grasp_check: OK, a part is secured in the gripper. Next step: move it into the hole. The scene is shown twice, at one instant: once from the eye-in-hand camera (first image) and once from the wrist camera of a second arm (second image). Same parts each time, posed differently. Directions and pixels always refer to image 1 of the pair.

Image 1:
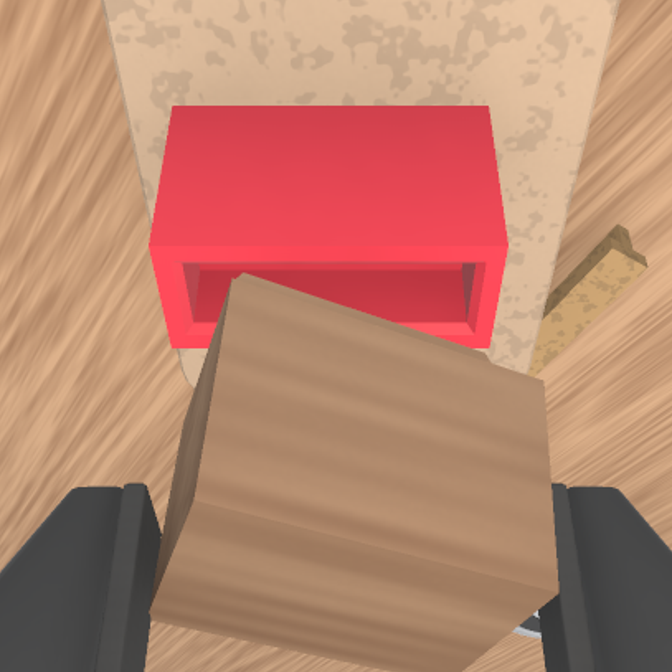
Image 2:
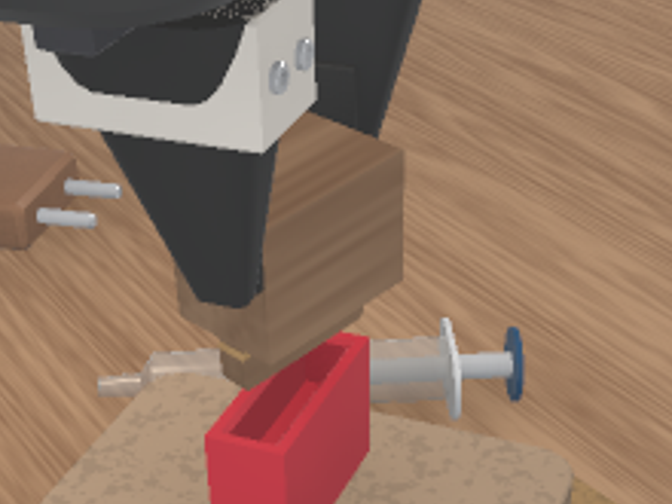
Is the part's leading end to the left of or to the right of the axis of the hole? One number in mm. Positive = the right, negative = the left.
3.5

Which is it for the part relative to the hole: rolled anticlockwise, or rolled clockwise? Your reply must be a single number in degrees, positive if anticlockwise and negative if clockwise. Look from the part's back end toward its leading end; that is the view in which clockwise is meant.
-21

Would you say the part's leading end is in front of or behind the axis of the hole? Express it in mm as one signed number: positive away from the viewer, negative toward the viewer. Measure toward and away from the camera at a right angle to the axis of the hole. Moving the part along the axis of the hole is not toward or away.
-0.4

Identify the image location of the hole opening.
(329, 300)

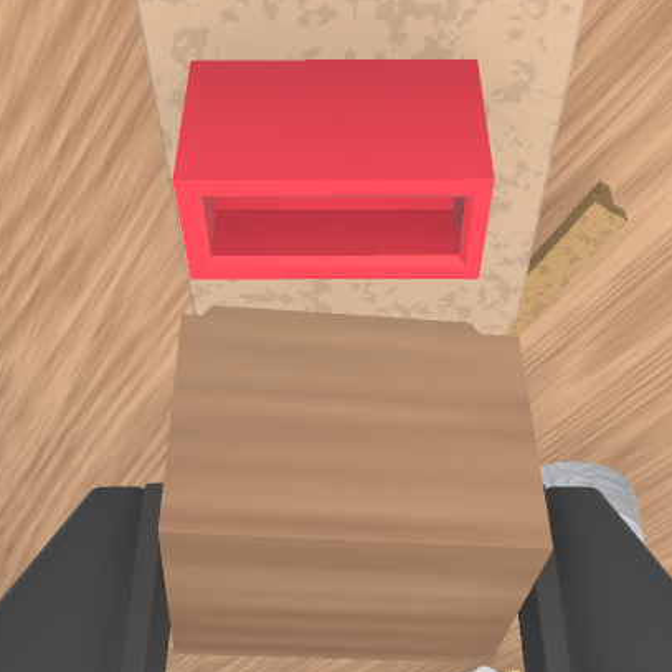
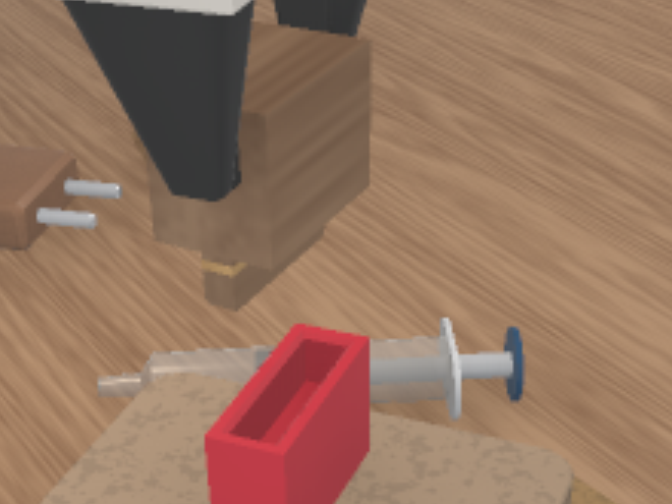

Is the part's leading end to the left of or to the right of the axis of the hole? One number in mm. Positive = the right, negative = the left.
0.8

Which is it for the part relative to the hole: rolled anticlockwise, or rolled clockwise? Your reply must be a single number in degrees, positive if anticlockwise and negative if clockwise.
-6

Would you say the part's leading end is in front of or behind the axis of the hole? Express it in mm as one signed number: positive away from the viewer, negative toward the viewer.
-3.8

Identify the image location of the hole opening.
(334, 232)

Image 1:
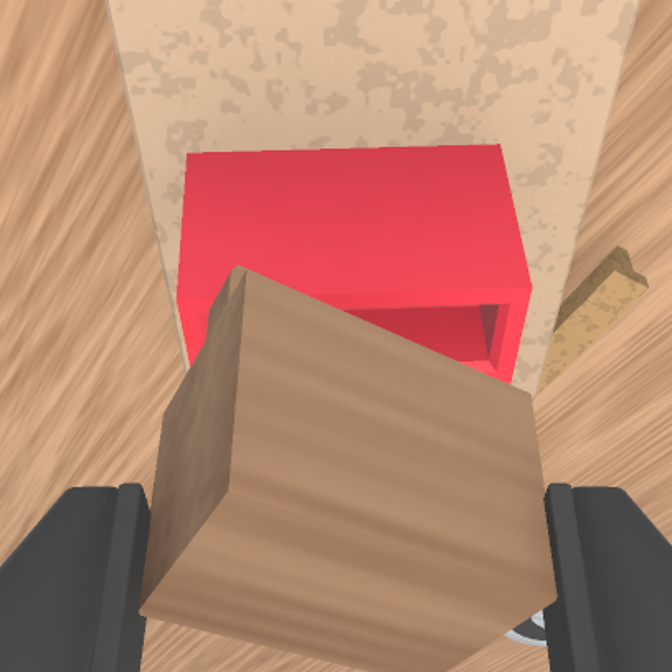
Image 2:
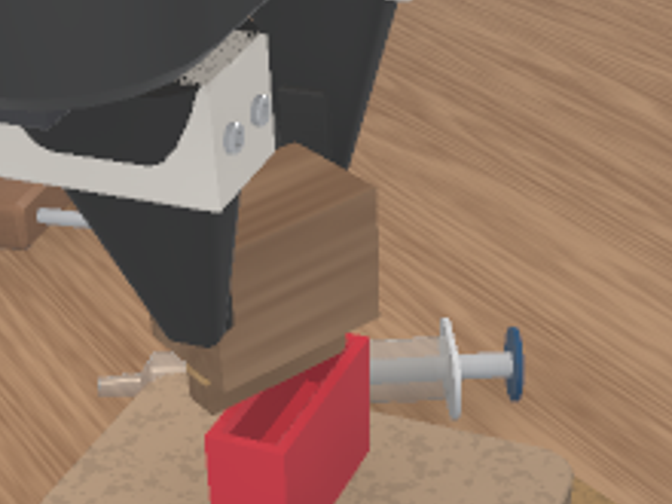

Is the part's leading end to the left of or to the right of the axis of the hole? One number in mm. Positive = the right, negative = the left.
-1.1

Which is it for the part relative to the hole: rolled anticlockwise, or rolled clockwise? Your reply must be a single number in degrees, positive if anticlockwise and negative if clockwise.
-30

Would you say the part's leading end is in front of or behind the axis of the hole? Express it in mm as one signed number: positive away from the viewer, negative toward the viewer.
-3.5

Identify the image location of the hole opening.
(354, 344)

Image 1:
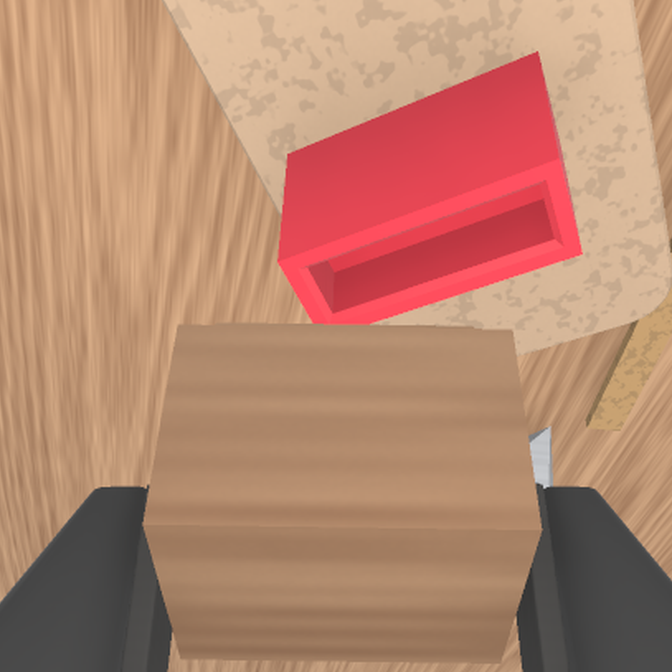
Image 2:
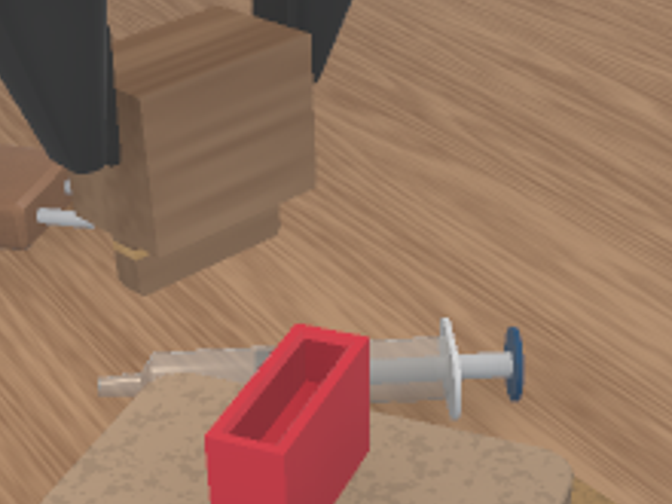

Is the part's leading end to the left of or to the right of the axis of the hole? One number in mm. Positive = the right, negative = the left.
-10.8

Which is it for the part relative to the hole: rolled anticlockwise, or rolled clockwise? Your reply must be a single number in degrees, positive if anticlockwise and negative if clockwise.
-24

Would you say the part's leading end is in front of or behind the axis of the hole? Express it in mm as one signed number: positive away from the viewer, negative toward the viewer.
-8.9

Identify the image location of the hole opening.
(429, 258)

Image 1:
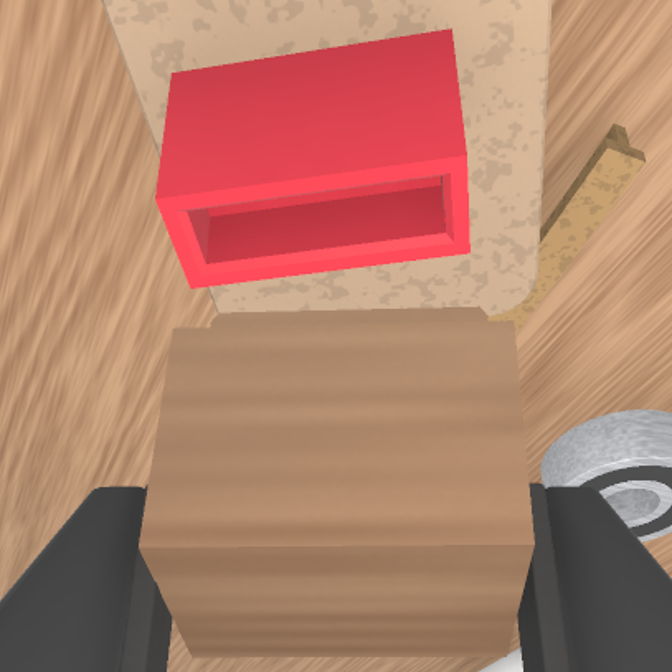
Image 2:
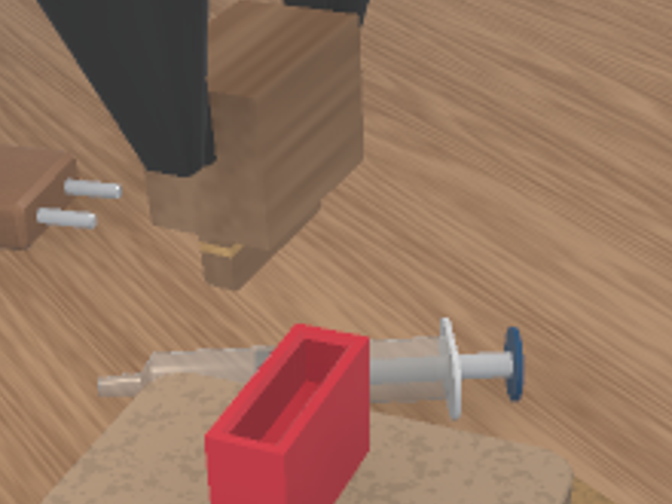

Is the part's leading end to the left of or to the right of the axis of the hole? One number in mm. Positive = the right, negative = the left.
3.7

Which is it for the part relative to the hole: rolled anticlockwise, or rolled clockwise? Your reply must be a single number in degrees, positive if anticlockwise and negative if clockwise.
-5

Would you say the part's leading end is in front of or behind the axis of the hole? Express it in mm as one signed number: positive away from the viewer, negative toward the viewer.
-6.4

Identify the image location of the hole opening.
(318, 227)
